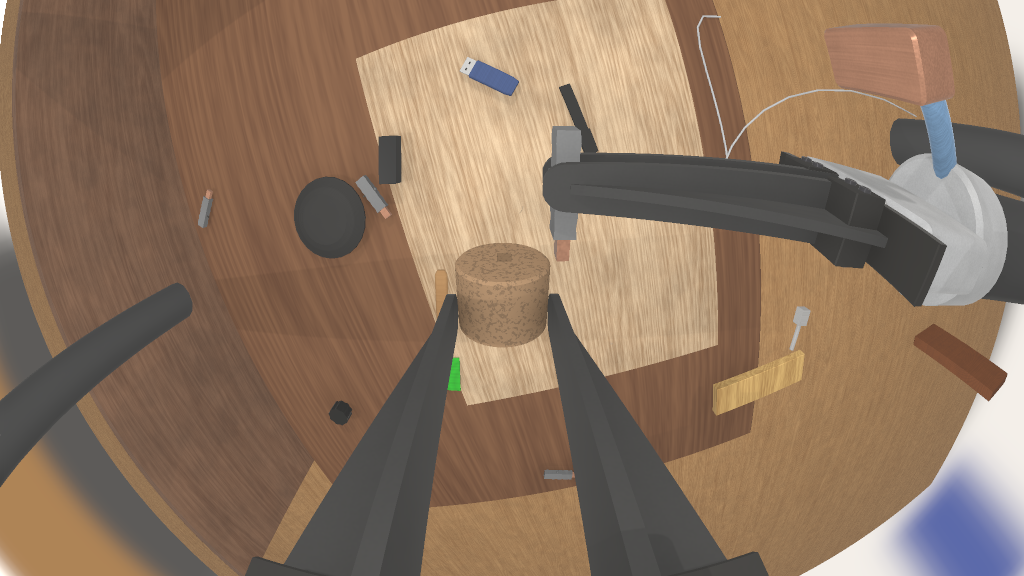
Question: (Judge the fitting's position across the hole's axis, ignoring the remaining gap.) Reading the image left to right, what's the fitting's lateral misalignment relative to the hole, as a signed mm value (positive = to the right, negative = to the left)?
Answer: +19.1 mm
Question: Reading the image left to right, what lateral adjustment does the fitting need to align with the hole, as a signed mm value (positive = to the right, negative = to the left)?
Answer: -19.1 mm
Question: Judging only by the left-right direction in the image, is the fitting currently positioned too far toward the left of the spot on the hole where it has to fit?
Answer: No
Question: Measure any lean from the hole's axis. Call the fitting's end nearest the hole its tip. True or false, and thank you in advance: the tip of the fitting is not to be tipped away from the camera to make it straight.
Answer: True
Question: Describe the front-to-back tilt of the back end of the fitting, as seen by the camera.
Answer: Leaning toward the camera
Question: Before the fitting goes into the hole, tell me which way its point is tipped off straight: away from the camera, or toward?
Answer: Away
